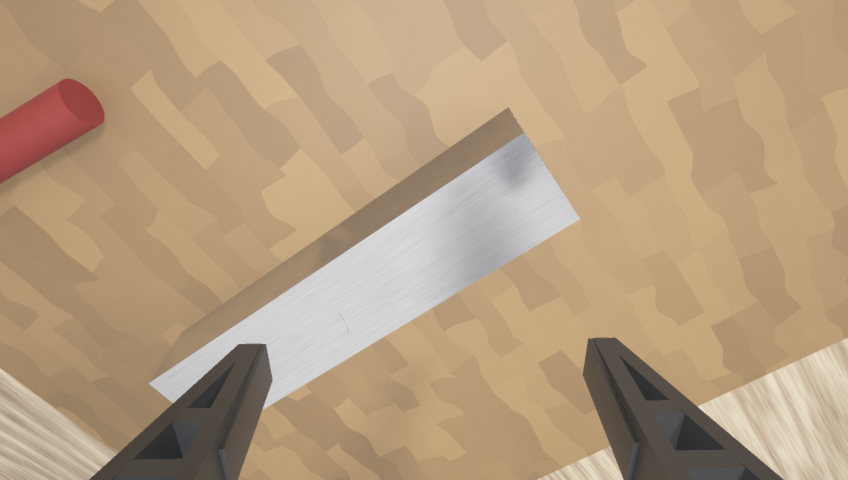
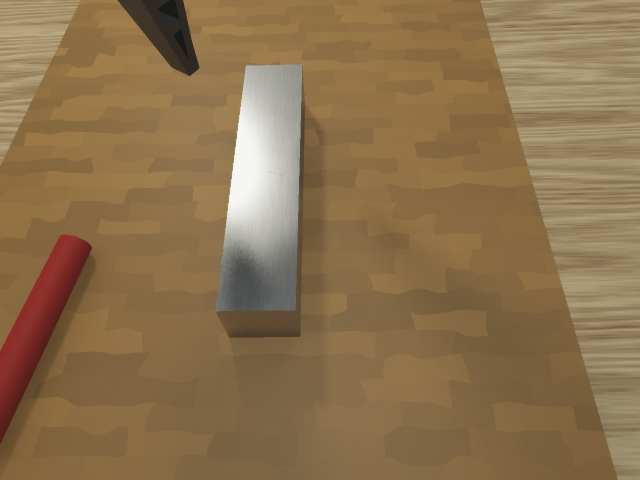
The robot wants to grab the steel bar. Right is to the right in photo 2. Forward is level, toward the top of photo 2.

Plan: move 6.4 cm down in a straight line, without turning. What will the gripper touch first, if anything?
The steel bar
